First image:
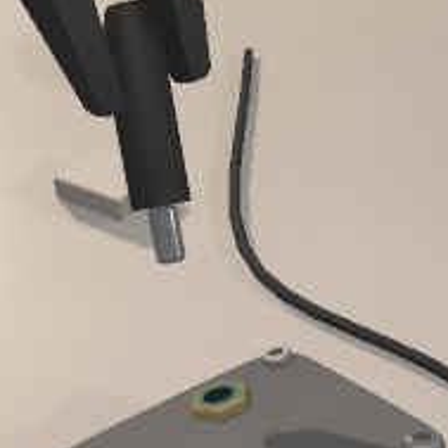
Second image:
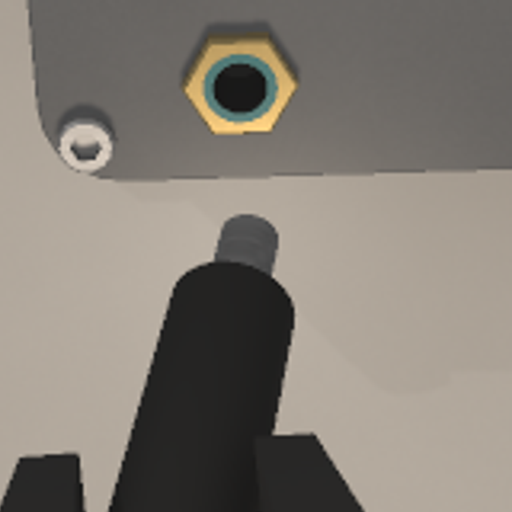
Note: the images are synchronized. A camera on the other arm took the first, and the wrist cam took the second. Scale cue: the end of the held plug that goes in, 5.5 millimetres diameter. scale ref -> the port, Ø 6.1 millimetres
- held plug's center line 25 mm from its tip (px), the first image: [148, 134]
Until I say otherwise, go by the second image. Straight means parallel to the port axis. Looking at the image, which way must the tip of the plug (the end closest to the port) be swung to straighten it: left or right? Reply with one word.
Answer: left
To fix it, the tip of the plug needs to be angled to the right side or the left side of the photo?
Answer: It needs to be angled to the left side.
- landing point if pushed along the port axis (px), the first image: [210, 390]
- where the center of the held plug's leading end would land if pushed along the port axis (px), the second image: [244, 113]
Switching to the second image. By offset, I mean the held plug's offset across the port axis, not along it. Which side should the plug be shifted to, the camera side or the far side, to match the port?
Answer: The camera side, 3 mm.
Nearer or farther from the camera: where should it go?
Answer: nearer
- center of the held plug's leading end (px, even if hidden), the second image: [251, 232]
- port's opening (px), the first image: [218, 394]
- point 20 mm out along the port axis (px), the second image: [244, 165]
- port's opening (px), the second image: [240, 88]
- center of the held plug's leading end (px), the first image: [171, 262]
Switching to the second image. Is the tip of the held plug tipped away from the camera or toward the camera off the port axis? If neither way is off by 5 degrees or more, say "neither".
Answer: toward
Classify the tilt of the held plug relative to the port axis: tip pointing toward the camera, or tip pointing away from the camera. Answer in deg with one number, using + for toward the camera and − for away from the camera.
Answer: +11
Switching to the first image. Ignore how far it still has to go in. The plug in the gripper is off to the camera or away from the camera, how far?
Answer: Away from the camera, 3 mm.
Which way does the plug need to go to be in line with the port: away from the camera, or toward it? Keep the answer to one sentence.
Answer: It needs to go toward the camera.
